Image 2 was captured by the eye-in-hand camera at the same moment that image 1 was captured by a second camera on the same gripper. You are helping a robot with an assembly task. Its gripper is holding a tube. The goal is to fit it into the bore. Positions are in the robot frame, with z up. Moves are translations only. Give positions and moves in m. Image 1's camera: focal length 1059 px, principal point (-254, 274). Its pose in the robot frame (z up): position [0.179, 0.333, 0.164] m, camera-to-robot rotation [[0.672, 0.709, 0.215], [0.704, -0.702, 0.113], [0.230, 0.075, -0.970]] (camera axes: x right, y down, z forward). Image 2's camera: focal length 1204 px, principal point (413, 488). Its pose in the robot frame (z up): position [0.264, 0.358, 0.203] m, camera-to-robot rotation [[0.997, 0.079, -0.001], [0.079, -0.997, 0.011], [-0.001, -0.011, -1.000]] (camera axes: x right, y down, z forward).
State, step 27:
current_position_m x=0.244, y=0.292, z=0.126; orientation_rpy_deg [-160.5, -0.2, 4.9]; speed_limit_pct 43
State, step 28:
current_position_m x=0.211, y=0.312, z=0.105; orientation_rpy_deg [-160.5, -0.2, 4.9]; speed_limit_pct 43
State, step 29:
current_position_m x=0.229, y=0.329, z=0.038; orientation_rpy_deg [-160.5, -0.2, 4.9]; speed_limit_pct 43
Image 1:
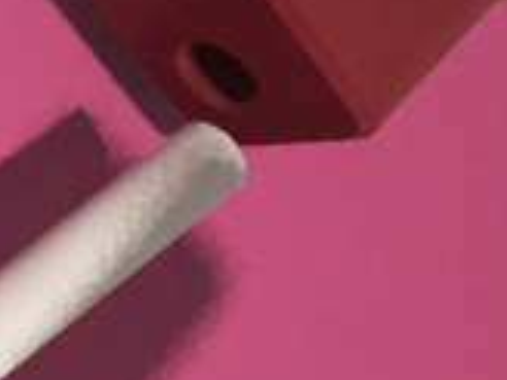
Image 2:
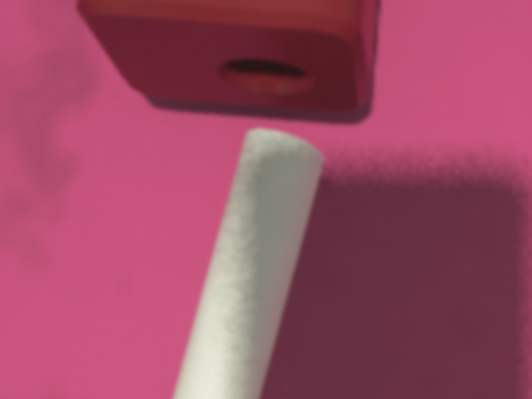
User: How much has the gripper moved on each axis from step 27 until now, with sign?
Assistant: x=-0.015, y=0.037, z=-0.088
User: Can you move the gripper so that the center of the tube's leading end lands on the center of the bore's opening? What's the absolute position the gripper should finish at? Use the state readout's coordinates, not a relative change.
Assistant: x=0.224, y=0.341, z=0.031
